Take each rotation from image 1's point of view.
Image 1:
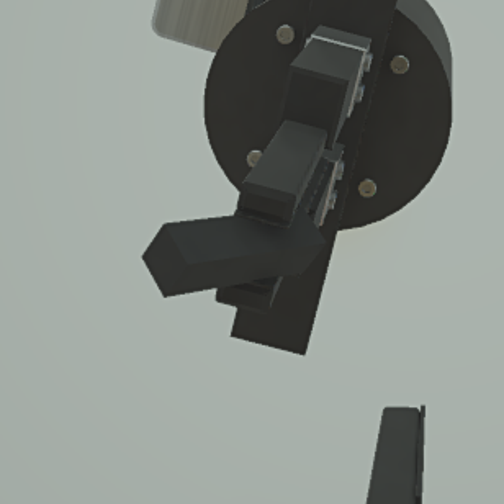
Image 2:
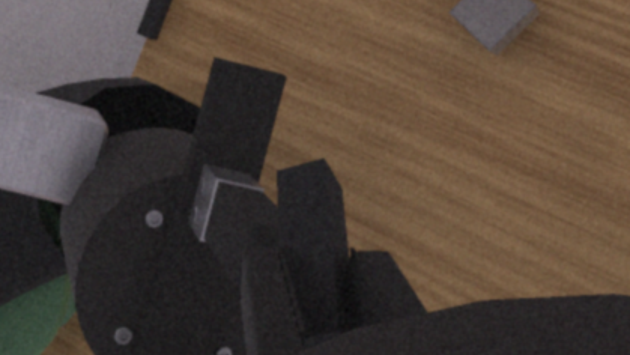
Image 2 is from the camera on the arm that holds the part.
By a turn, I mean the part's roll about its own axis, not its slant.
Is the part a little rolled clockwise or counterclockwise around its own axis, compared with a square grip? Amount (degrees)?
27° clockwise
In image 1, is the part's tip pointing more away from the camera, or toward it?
toward
